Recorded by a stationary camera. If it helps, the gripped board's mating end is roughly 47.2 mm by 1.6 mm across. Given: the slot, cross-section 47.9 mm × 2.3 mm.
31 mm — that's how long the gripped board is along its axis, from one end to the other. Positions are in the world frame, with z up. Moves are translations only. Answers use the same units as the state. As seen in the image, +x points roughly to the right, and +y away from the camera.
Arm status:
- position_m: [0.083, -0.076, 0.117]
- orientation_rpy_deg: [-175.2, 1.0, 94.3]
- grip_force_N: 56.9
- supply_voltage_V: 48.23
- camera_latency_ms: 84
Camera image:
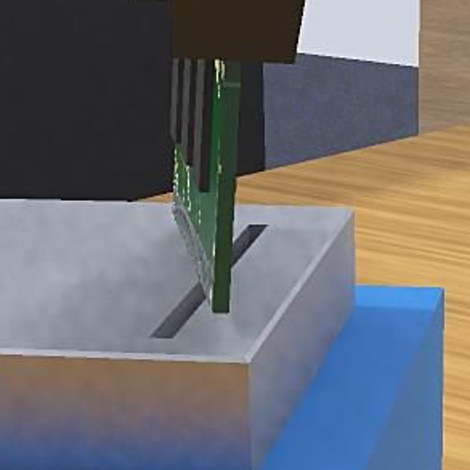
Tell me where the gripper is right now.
[0.083, -0.076, 0.117]

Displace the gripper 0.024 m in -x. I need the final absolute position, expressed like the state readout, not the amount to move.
[0.059, -0.076, 0.117]

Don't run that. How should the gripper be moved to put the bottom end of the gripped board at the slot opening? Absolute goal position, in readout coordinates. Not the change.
[0.085, -0.076, 0.115]
